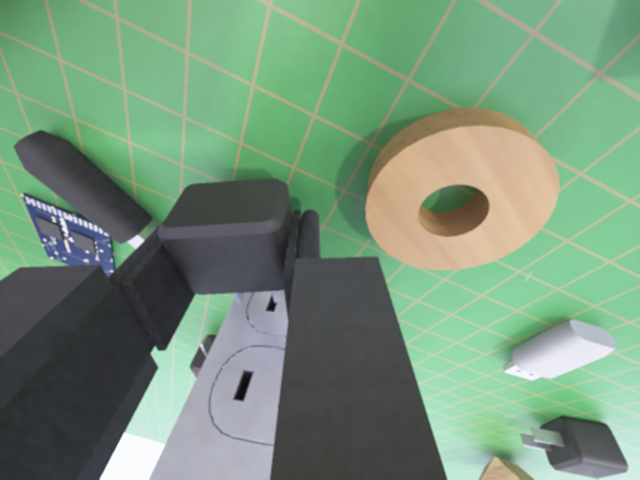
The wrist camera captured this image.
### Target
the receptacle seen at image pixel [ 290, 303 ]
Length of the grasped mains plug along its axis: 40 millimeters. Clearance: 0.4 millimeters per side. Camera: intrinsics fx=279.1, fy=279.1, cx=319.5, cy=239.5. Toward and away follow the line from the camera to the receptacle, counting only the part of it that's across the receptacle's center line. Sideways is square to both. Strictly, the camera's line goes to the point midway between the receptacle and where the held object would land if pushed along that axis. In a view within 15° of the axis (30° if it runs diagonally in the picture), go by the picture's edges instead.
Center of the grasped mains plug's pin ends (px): (259, 296)
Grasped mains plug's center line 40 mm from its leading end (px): (225, 200)
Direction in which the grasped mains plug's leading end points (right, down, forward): [0.07, 0.73, 0.68]
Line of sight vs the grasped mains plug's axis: 39°
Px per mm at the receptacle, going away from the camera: 2.4
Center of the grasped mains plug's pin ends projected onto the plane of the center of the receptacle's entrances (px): (261, 301)
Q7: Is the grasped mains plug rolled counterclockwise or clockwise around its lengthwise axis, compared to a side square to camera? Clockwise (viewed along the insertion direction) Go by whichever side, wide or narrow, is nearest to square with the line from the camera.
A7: Clockwise
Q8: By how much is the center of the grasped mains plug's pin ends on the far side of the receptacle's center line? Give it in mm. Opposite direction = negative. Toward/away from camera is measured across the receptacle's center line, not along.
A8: 4.7
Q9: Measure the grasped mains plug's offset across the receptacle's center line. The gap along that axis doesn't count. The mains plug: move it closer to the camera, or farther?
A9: Closer
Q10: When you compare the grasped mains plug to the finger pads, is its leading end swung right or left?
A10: Right
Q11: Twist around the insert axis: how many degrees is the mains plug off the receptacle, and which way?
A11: 11°, counterclockwise
